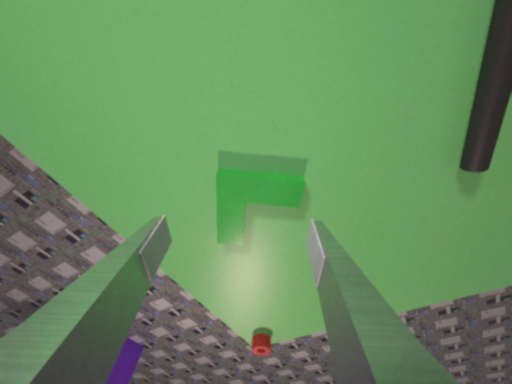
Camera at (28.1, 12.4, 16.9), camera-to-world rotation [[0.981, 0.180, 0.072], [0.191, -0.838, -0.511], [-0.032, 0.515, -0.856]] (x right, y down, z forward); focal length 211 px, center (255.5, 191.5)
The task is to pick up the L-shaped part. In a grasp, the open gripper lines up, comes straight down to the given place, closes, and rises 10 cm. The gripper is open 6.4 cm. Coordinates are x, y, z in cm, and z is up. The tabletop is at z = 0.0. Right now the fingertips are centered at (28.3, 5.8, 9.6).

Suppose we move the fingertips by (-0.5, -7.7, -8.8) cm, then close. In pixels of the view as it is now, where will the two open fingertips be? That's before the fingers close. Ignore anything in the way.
(199, 227) and (263, 229)

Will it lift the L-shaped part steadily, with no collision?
Yes

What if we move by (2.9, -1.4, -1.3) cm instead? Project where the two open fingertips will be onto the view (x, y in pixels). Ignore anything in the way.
(230, 241) and (346, 244)

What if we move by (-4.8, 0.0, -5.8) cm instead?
(130, 159) and (224, 161)

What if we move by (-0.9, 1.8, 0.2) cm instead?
(144, 195) and (301, 199)

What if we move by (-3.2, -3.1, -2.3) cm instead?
(133, 232) and (236, 235)

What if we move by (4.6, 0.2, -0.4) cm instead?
(266, 235) and (400, 238)

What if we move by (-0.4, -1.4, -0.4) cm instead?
(164, 242) and (290, 246)

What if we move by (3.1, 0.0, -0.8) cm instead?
(236, 228) and (365, 232)

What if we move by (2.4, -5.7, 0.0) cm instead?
(210, 305) and (316, 309)
